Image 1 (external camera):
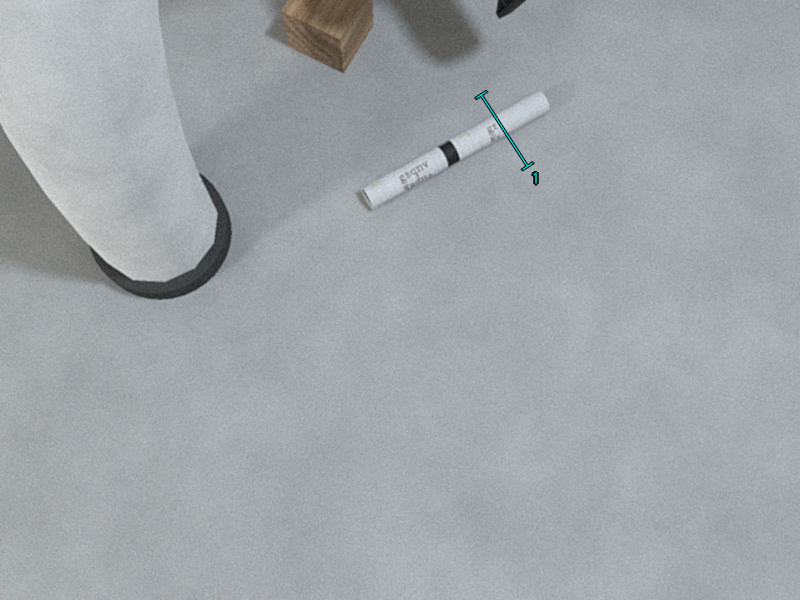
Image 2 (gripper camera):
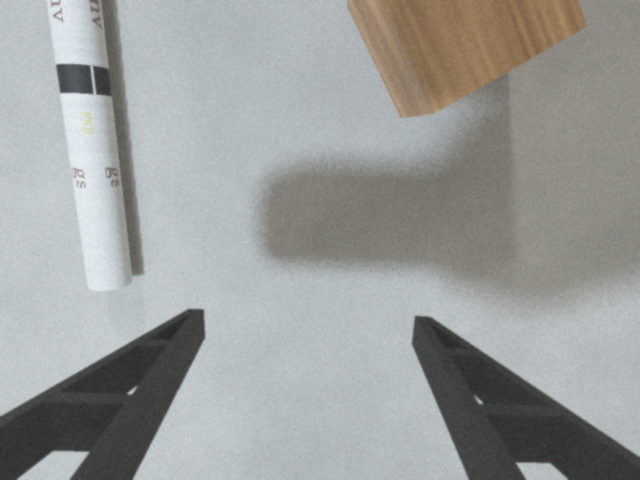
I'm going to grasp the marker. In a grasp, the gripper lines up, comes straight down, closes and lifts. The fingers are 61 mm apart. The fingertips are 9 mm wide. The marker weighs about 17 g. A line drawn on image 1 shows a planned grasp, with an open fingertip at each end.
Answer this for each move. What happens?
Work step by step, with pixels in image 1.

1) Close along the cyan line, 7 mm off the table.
Open fingertips: (481, 94) and (527, 166)
Way in: clear.
The fingers overlap it by 9 mm from their tips.
Width at the pads: 15 mm
Once gripped, the pads press on it head-on.
Weight: about 17 g
Center of mass: (456, 149), 36 mm horizontally from the middle of where it's gripped
The pads can hold that.
Answer: It's held firmly, and lifts cleanly.
